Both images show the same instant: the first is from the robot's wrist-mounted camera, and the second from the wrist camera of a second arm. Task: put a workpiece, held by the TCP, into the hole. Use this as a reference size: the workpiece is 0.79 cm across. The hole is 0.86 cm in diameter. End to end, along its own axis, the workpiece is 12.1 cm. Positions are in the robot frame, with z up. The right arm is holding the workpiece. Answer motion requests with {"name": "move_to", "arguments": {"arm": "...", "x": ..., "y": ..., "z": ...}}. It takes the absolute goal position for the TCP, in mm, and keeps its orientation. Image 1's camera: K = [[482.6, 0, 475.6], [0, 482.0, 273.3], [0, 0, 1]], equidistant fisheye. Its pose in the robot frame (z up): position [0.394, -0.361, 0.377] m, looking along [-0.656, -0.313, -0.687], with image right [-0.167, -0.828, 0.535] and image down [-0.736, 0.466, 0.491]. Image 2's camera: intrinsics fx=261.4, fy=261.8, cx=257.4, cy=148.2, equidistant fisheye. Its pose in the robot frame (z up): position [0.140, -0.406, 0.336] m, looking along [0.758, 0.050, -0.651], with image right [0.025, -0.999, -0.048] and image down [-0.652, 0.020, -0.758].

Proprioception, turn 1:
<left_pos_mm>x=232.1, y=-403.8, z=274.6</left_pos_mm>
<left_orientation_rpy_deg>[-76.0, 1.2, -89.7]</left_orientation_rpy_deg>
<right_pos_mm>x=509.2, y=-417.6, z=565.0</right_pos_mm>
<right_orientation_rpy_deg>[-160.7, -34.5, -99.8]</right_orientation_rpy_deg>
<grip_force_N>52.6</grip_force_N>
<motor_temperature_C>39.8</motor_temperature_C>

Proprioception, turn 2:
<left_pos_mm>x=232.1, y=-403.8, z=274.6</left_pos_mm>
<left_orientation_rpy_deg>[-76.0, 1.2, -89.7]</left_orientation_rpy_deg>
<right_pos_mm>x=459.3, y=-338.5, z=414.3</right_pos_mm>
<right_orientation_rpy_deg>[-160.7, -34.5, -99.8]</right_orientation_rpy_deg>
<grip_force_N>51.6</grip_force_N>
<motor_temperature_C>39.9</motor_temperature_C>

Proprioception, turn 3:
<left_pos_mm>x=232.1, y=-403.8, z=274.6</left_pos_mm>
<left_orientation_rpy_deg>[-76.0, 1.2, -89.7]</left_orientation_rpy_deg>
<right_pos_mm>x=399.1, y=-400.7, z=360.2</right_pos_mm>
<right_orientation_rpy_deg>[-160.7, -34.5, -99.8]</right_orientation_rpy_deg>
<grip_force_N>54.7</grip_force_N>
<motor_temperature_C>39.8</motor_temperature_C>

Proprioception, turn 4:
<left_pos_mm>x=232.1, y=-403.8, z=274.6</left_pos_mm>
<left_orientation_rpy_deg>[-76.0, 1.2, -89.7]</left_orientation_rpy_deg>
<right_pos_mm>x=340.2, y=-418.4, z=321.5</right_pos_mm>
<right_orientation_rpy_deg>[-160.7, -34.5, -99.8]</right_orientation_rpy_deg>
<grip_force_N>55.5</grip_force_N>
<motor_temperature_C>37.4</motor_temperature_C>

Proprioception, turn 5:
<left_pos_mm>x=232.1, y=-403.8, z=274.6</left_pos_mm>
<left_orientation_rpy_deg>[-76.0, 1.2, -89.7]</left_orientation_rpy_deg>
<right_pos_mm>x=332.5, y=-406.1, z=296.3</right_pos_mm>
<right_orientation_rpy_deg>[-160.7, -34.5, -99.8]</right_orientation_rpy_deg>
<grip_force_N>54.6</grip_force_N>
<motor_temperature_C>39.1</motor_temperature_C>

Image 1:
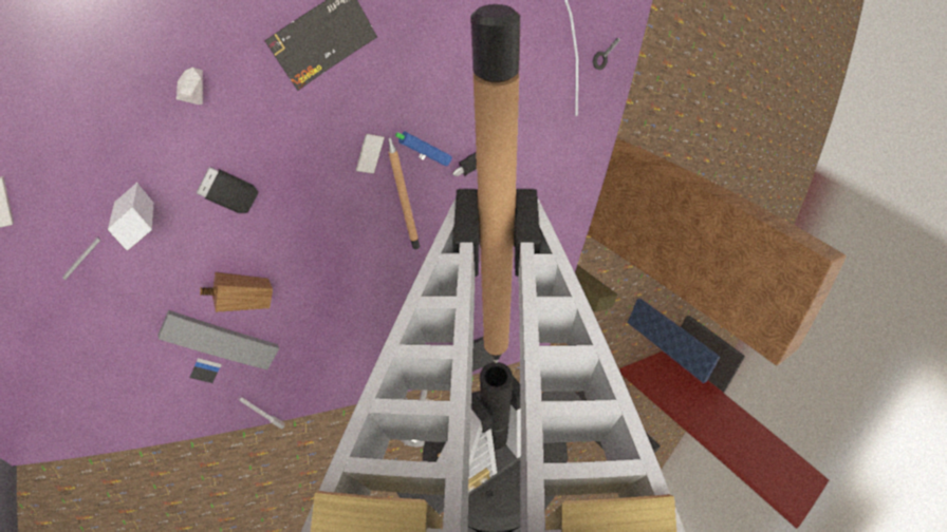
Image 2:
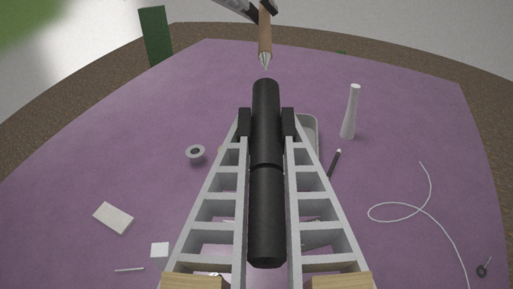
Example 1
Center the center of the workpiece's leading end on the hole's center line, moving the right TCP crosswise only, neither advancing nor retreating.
{"name": "move_to", "arguments": {"arm": "right", "x": 332.5, "y": -406.2, "z": 296.3}}
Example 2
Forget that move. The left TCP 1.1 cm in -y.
{"name": "move_to", "arguments": {"arm": "left", "x": 232.1, "y": -414.8, "z": 274.6}}
